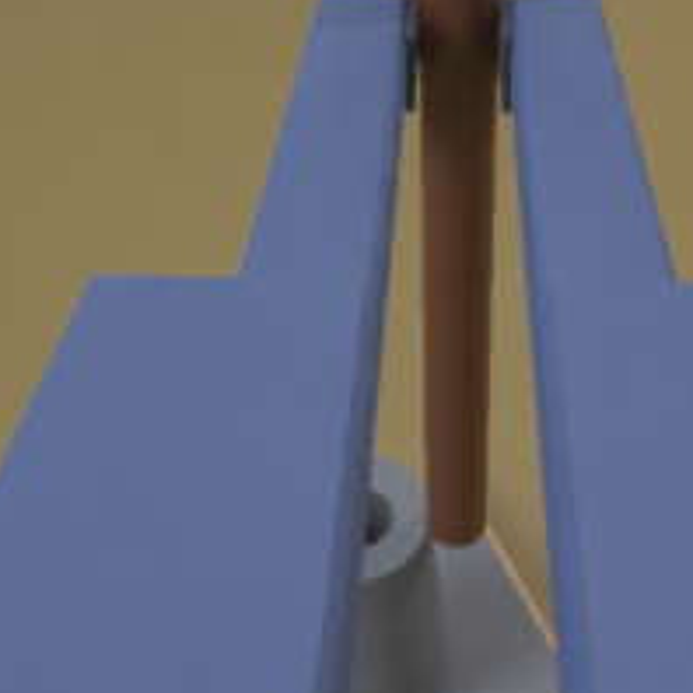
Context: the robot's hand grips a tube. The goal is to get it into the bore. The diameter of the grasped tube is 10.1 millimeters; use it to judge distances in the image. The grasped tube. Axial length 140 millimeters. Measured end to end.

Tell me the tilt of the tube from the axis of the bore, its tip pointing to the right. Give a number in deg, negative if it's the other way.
-4

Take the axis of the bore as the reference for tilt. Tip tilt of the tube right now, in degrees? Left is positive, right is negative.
+4°

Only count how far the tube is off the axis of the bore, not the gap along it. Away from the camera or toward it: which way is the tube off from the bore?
toward

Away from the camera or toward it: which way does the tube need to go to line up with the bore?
away

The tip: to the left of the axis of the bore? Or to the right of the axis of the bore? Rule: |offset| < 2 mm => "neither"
right

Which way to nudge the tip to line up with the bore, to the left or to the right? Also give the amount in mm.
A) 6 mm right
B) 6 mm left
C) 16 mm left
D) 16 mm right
C

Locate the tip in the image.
(455, 520)

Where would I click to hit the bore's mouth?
(360, 515)

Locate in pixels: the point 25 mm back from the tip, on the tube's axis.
(456, 421)

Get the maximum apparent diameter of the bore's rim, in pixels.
66

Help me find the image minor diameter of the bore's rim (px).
57

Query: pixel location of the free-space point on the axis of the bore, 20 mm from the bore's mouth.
(347, 441)

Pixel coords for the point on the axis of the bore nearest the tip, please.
(358, 503)

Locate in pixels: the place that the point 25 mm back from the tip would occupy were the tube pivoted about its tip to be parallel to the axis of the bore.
(444, 424)

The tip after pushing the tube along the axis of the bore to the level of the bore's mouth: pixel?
(457, 532)
